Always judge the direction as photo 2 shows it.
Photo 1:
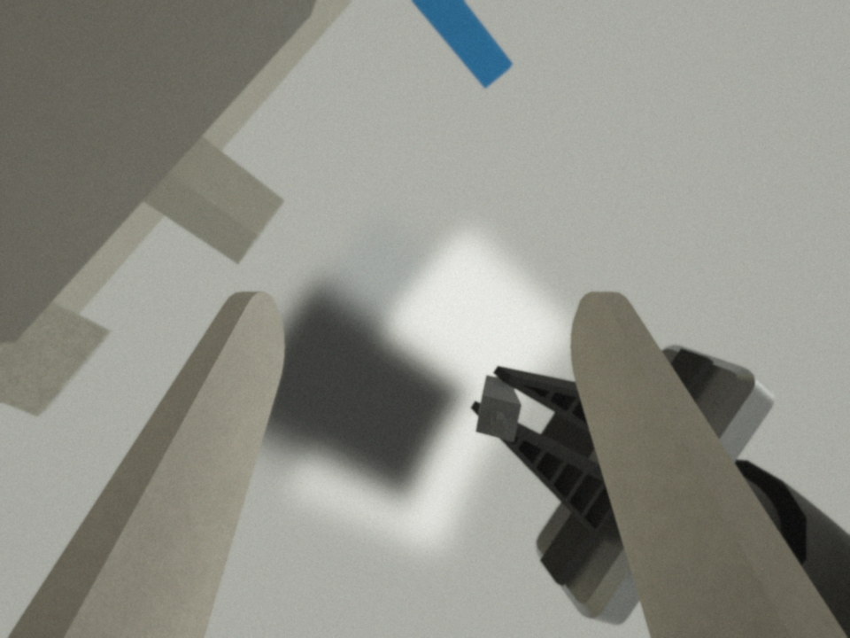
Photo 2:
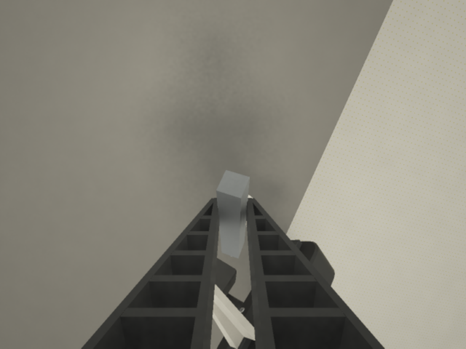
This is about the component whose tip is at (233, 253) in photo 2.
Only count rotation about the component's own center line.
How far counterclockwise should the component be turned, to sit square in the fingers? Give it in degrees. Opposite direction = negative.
+20
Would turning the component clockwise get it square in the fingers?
no
